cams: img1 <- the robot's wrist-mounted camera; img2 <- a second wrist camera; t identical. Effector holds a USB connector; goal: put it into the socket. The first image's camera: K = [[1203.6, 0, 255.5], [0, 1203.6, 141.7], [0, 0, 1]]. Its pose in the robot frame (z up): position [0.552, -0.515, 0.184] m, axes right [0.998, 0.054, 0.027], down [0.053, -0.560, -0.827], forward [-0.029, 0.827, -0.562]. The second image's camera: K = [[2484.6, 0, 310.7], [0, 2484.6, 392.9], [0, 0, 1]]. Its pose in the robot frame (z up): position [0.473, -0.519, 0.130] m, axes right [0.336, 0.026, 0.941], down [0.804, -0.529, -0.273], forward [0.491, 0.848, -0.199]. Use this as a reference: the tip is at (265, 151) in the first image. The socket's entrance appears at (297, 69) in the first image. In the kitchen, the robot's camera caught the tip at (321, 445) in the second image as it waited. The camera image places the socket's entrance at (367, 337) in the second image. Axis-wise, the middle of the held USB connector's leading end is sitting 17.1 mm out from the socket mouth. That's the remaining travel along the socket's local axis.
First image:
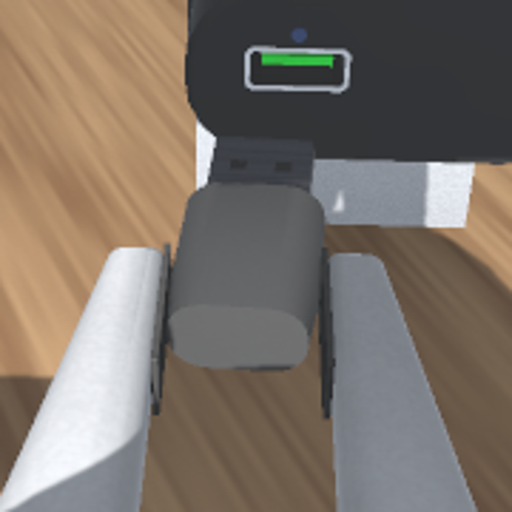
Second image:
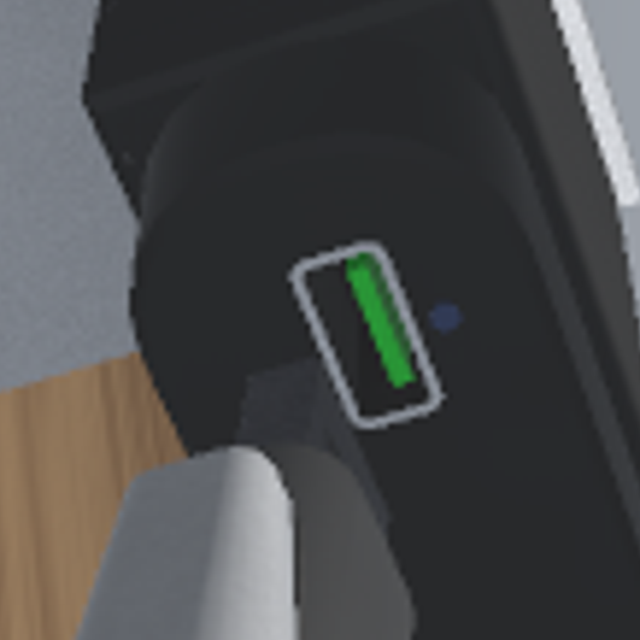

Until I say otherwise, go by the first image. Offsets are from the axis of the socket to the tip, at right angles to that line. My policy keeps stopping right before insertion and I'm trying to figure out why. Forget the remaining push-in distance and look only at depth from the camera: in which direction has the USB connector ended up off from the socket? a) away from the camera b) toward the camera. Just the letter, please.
a
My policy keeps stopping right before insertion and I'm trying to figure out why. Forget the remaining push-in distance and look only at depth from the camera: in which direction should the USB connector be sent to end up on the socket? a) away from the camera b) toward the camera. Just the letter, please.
b
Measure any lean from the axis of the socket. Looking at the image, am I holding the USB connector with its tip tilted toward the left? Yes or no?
No
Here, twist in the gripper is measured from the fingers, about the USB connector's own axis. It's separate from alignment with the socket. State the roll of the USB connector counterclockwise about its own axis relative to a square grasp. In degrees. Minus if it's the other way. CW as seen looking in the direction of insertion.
2
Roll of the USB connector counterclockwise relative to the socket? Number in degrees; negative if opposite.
2
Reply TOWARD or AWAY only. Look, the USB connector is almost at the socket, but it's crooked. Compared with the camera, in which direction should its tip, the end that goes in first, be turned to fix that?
AWAY
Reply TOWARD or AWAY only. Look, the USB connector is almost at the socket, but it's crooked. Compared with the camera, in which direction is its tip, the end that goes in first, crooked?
TOWARD
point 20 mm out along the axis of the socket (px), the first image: (299, 155)
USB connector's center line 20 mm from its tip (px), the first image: (248, 262)
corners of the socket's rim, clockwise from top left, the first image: (250, 51), (345, 54), (343, 87), (249, 84)
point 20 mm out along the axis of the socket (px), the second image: (370, 519)
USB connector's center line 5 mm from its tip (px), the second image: (313, 491)
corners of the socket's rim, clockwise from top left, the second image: (298, 271), (373, 249), (434, 401), (362, 422)
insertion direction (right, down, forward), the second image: [0.01, -0.56, 0.83]
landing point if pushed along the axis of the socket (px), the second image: (323, 294)
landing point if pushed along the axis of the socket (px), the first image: (265, 79)
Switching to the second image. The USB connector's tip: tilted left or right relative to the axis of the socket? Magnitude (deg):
4° right
